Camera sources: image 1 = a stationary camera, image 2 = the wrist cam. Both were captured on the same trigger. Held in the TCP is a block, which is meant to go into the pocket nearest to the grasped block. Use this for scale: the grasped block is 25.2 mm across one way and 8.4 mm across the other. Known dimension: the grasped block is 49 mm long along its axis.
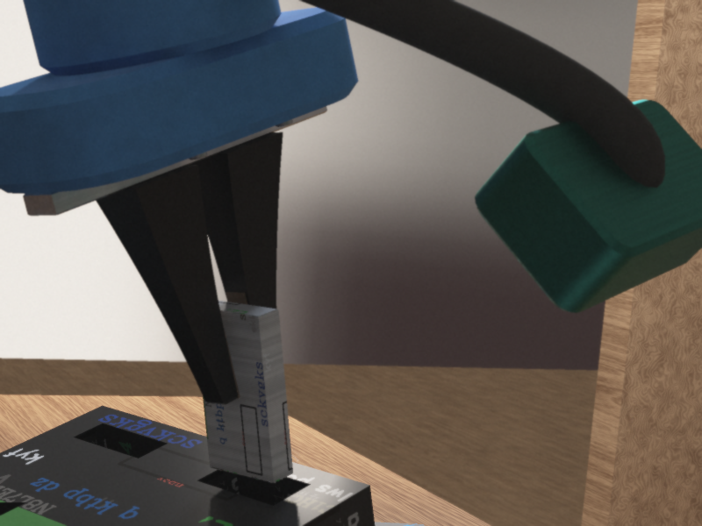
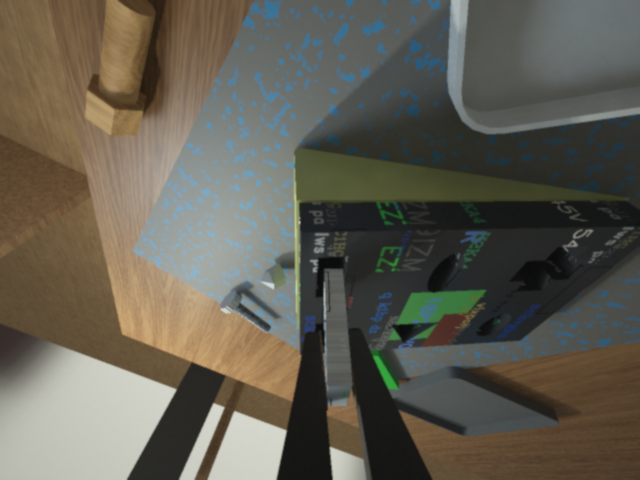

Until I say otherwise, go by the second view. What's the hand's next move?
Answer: Tilt the block's tail end 5° to the right, pivoting on its tip. Twist it 3° clockwise, as seen from its tail end. Then slide it straight in.
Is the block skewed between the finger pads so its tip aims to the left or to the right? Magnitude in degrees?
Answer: 5° right
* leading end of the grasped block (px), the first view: (251, 471)
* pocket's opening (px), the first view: (253, 482)
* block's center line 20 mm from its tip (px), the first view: (244, 405)
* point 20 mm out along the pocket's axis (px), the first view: (243, 419)
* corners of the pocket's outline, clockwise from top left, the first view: (196, 480), (234, 460), (310, 484), (273, 505)
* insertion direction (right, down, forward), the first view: [0.11, 0.94, 0.31]
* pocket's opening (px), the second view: (331, 278)
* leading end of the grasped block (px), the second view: (332, 284)
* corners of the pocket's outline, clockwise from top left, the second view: (318, 257), (351, 256), (343, 296), (315, 297)
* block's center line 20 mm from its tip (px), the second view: (334, 322)
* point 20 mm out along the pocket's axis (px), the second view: (336, 314)
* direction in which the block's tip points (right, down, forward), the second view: [-0.01, -0.71, 0.70]
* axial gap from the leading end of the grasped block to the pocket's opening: 3.7 mm
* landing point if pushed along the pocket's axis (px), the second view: (331, 278)
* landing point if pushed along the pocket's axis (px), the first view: (252, 482)
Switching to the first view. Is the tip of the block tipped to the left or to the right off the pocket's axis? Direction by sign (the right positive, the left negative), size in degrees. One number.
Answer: -3
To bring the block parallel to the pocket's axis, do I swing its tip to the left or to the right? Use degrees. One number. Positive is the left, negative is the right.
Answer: -3
